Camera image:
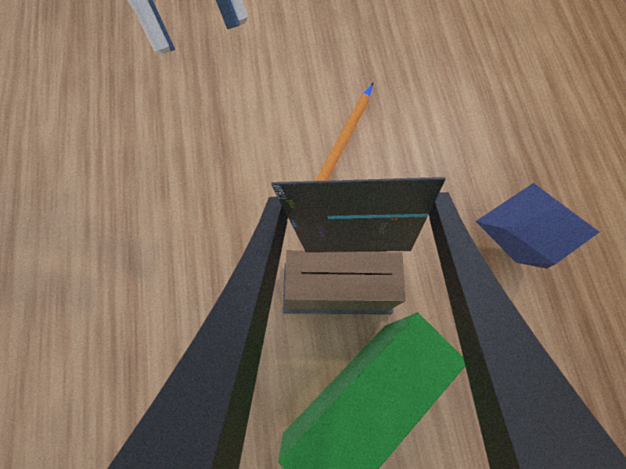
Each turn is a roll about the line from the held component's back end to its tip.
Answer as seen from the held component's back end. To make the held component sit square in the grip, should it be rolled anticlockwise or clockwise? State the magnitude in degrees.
0°
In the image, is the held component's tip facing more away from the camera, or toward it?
away
